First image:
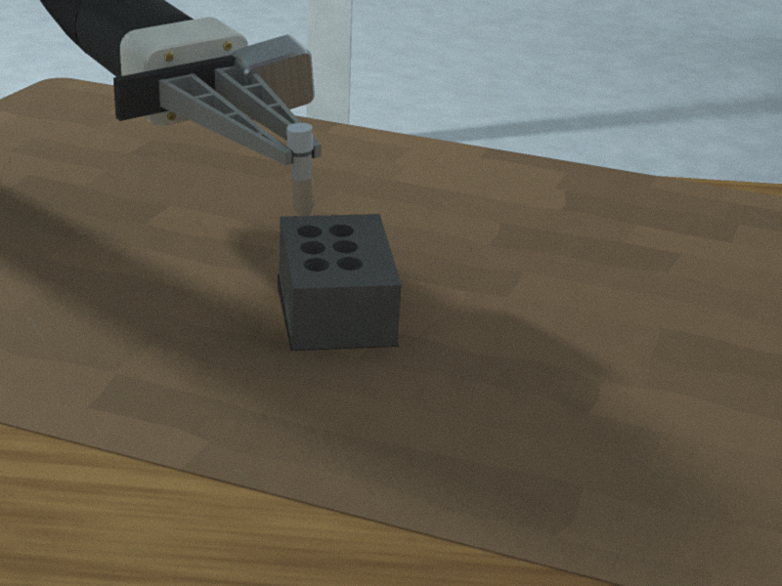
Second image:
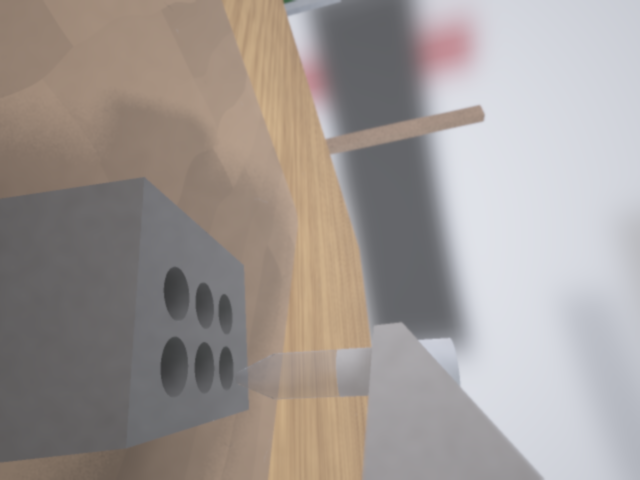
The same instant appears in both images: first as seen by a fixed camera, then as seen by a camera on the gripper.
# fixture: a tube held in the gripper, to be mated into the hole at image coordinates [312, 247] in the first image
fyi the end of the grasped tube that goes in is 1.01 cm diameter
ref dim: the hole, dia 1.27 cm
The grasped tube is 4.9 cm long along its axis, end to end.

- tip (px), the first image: [304, 221]
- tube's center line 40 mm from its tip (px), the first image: [300, 146]
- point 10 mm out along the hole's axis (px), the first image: [313, 229]
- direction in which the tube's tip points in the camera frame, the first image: [0.02, 0.88, 0.48]
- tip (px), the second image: [237, 377]
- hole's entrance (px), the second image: [205, 367]
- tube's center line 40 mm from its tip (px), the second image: [410, 368]
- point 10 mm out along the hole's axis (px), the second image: [242, 362]
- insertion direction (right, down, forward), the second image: [-0.99, 0.14, 0.05]
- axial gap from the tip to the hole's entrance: 10.8 mm
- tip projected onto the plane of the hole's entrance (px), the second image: [193, 383]
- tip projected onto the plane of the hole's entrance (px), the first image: [303, 240]
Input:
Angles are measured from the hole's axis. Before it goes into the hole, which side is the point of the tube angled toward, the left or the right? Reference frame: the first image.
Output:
It's angled toward the right.
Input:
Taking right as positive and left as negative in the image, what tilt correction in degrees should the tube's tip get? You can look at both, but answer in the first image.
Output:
-4.1°
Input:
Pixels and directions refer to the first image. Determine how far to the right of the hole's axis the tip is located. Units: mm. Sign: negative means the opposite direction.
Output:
-4.5
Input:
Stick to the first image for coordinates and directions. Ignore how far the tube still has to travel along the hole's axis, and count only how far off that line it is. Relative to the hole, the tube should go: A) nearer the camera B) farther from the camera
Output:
A
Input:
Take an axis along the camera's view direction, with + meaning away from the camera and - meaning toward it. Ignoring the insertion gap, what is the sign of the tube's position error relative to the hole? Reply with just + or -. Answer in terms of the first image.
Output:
+
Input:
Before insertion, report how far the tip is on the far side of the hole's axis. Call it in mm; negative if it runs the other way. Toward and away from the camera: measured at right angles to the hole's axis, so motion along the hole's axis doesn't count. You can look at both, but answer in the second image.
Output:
-7.1
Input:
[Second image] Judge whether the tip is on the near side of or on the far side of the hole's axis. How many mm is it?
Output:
near side, 7.1 mm
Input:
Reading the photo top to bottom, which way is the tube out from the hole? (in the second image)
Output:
Toward the bottom
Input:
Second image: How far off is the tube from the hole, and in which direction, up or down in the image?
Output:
3.4 mm down
